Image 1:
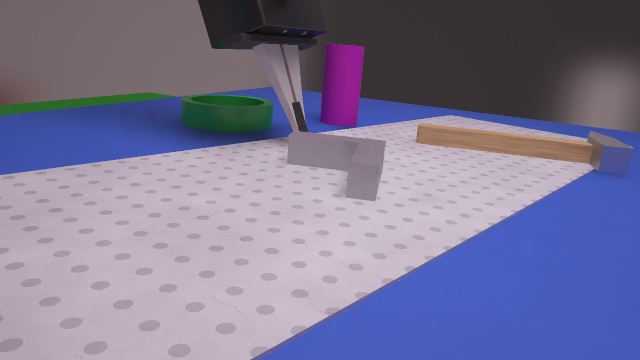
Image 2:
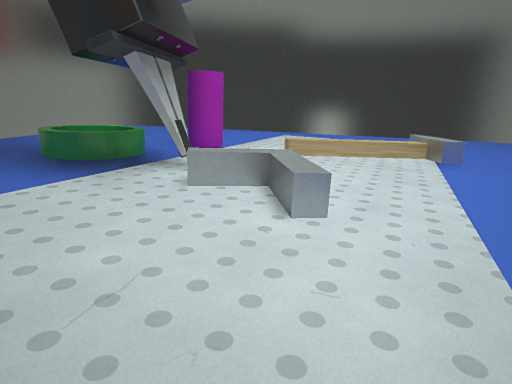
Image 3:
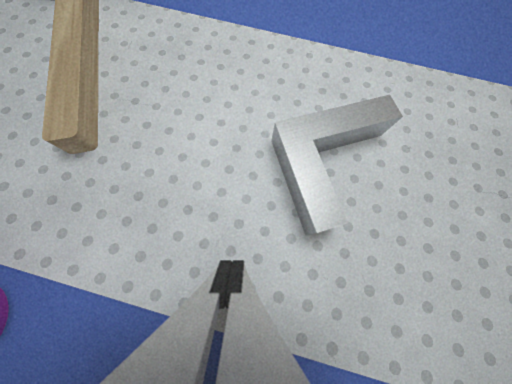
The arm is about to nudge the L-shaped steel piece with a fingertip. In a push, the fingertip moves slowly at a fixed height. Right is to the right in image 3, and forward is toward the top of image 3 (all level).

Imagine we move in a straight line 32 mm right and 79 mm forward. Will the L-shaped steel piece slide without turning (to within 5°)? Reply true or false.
false

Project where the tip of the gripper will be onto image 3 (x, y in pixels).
[282, 143]

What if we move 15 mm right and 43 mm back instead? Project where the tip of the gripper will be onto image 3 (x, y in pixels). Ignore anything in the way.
[258, 357]

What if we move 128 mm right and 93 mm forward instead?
[413, 128]
